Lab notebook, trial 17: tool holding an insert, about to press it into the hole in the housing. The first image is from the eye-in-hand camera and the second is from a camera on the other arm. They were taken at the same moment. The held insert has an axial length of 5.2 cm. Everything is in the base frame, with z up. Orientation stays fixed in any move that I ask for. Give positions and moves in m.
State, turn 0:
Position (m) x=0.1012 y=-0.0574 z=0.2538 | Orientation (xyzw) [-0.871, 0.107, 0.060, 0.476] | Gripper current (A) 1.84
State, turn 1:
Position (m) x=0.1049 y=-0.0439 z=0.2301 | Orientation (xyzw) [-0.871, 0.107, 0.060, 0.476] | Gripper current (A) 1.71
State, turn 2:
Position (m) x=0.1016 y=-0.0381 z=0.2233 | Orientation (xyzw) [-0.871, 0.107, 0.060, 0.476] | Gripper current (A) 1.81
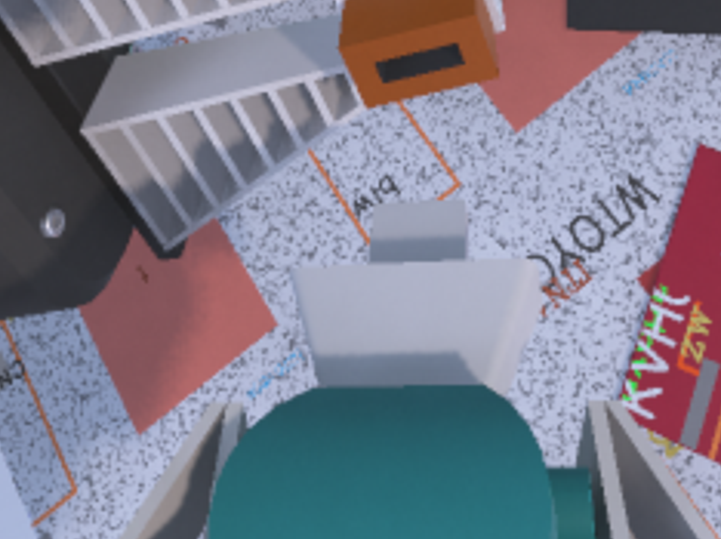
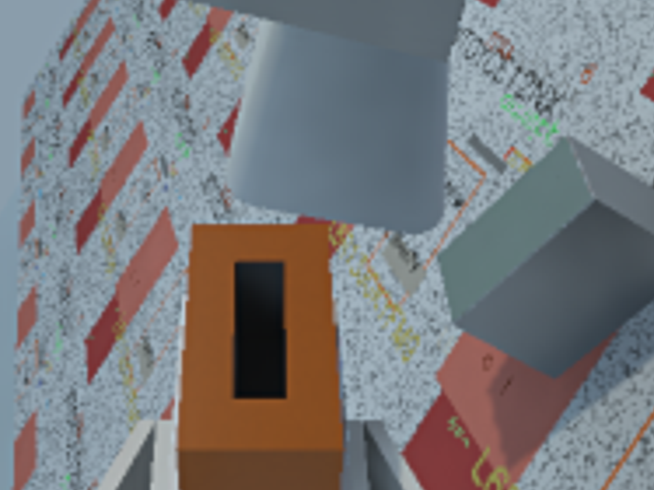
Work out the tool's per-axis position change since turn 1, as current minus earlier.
x=-0.0033 y=0.0058 z=-0.0068

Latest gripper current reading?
1.81 A
